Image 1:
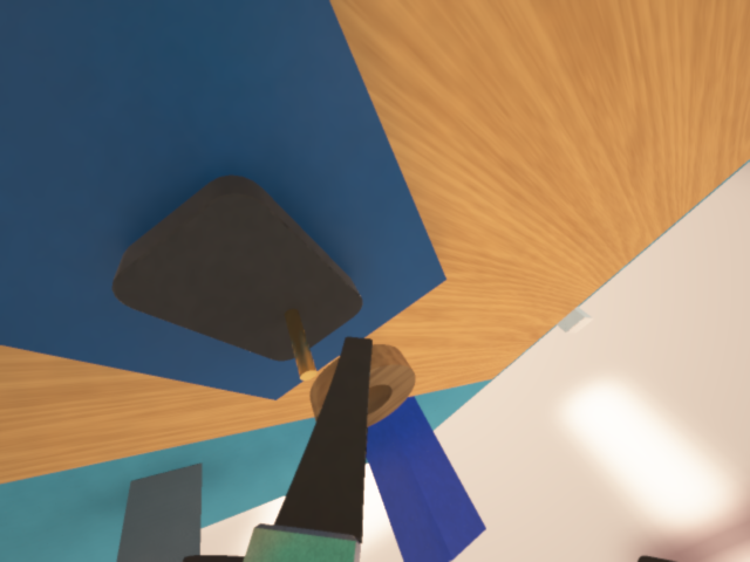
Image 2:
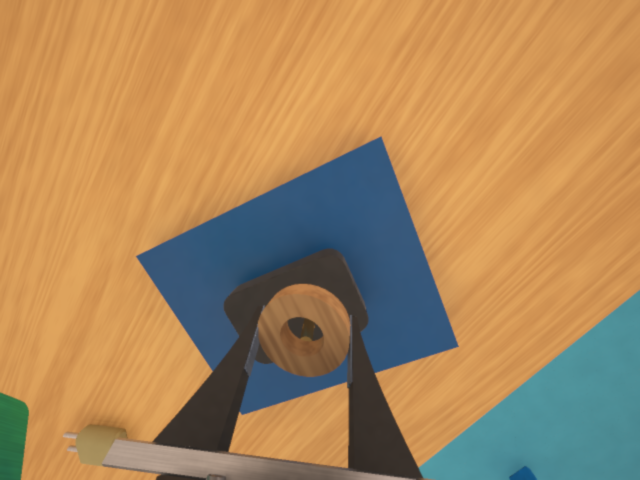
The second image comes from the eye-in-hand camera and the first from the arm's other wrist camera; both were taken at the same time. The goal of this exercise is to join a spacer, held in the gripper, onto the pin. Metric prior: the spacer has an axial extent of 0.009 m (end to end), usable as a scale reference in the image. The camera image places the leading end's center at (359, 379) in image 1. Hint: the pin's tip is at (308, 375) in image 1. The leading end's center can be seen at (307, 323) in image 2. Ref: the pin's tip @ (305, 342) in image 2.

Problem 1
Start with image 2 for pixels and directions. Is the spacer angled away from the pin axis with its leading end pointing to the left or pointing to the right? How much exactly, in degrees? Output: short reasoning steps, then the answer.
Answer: Leading end at (307, 323)
10 mm back along its center line: (301, 338)
If it were straight, that would be at (304, 338)
The difference has a component of 2.9 px to the left
At about 2.48 px/mm, that's 2.9 / 2.48 = 1.2 mm
Its back end leans asin(1.2 / 10) = 7° that way, so its leading end points to the right
Answer: Right, 7 degrees

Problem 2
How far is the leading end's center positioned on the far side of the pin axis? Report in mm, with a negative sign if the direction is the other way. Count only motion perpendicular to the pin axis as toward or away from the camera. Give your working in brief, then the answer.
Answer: Image 2: leading end at (307, 323), pin at (305, 342)
Image 1: leading end at (359, 379), pin at (308, 375)
Let g be the gap along the axis, d the offset away from image 2's camera, and s the offset to the right in image 2
s ≈ -1.0 mm
In image 2 it looks -7.5 mm out along the axis: 0.64 g + 0.77 d = -7.5
In image 1 it looks 8.1 mm out along the axis: 0.88 g - 0.03 d + 0.47 s = 8.1
Solving: g = 9.1 mm, d = -17.3 mm
Answer: -17.3

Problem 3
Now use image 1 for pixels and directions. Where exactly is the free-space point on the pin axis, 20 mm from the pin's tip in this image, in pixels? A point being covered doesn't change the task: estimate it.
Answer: (323, 428)

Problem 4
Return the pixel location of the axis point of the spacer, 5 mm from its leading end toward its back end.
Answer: (364, 390)

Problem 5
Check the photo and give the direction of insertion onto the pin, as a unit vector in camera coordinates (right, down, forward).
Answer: [-0.41, -0.64, 0.65]

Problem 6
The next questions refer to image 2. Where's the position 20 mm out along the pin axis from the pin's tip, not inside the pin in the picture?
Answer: (300, 375)

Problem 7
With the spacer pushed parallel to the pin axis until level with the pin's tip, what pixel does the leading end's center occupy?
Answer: (309, 311)

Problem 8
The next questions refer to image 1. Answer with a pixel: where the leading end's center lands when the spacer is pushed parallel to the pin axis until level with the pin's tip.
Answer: (351, 359)
